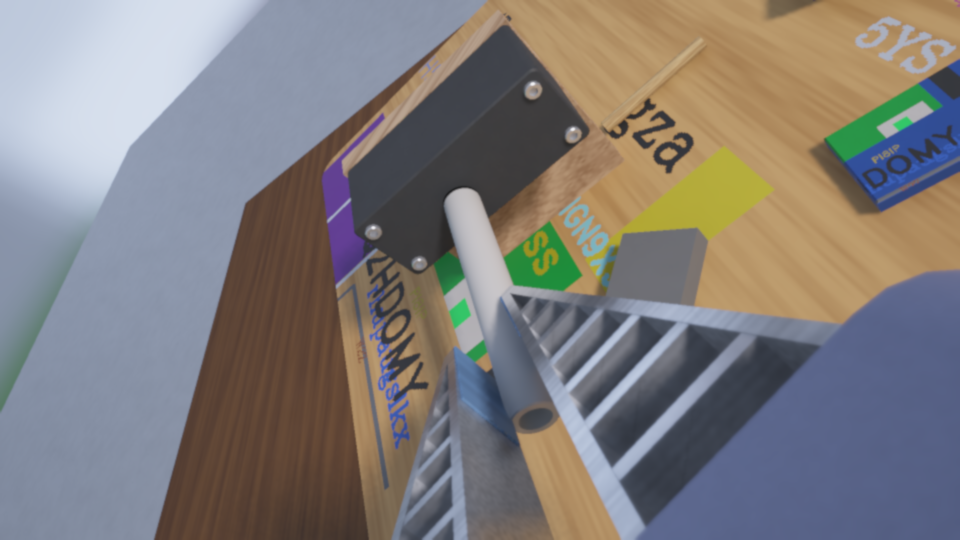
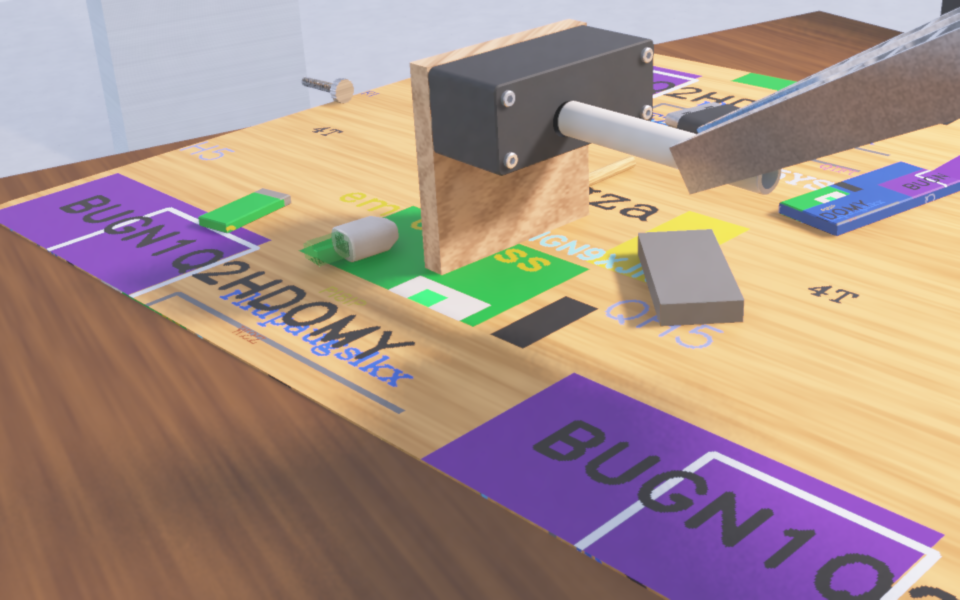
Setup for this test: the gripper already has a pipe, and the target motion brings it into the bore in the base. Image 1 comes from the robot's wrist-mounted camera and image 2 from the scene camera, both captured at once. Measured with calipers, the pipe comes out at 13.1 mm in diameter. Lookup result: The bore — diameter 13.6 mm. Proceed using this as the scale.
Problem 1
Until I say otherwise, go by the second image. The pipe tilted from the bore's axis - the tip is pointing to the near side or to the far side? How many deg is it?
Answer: 0°
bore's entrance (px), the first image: [461, 202]
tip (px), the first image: [462, 204]
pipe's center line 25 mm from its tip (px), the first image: [477, 248]
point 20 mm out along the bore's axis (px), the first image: [473, 236]
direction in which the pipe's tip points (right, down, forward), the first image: [-0.22, -0.65, 0.72]
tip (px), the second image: [570, 118]
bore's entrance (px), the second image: [565, 119]
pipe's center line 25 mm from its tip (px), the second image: [619, 132]
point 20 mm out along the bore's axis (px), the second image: [604, 130]
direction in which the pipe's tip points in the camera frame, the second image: [-0.66, -0.31, 0.69]
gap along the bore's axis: 2.2 mm
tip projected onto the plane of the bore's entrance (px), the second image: [566, 117]
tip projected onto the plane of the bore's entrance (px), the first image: [461, 200]
